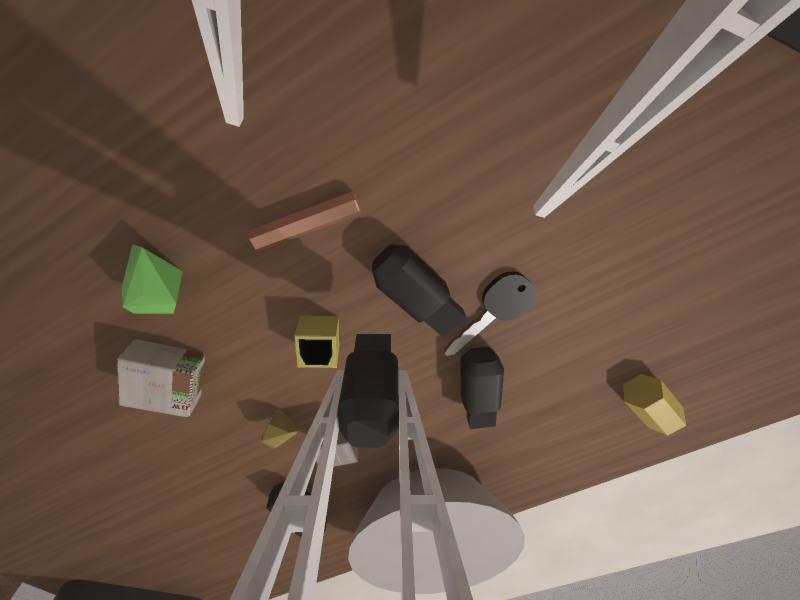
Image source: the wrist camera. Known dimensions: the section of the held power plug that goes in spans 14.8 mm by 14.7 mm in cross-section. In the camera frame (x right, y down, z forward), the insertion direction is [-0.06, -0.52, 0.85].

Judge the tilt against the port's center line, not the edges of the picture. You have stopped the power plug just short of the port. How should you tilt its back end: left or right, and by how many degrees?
Right, 3°
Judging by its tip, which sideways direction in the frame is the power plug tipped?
Right
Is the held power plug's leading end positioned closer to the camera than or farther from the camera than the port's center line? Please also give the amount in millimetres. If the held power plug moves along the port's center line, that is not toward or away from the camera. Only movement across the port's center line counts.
closer, 15 mm
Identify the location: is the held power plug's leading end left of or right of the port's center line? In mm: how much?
right, 26 mm
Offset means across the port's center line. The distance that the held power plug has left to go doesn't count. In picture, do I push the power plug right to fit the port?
No
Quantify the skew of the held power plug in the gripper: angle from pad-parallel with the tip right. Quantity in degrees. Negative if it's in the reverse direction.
0
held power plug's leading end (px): [374, 347]
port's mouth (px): [316, 352]
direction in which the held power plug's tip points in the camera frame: [-0.01, -0.50, 0.87]
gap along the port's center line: 12 mm
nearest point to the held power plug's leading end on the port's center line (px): [312, 368]
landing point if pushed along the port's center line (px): [374, 332]
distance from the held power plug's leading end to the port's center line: 30 mm
